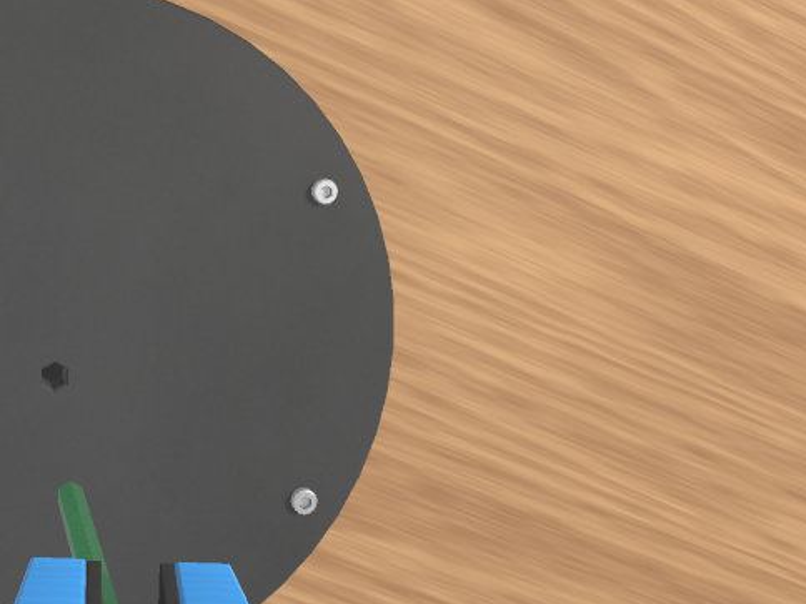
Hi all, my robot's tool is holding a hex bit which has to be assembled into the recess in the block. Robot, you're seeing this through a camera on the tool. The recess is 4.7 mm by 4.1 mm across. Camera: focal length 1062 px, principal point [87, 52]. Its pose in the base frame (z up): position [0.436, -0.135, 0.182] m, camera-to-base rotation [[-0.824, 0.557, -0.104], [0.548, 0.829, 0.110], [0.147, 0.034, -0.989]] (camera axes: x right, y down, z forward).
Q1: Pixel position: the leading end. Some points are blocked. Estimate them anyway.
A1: [69, 493]

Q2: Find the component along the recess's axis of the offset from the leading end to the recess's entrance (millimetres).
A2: 22.8 mm

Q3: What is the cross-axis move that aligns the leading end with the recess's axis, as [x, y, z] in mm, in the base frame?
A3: [-5.6, -7.7, 0.0]

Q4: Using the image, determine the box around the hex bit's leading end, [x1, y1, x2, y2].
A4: [57, 481, 81, 506]

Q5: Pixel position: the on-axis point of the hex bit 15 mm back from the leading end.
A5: [85, 549]

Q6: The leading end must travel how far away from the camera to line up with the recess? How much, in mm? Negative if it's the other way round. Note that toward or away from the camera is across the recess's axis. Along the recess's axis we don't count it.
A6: -9.0

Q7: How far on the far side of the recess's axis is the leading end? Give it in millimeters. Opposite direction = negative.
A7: +9.0

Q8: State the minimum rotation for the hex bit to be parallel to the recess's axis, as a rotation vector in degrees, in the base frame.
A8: [3, -1, 0]

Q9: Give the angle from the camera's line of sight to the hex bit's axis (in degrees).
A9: 29 deg

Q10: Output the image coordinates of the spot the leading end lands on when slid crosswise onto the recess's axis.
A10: [72, 429]

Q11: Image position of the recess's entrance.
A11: [54, 377]

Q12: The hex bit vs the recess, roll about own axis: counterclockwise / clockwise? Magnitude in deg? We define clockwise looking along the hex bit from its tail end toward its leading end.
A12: counterclockwise, 2 deg

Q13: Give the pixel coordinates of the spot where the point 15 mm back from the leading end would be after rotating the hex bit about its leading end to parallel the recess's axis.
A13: [84, 543]

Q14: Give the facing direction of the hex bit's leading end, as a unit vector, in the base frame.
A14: [-0.02, -0.05, -1.00]

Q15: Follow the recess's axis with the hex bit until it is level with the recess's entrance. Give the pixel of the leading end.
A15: [51, 433]

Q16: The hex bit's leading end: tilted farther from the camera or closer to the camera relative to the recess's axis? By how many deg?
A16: closer, 3 deg
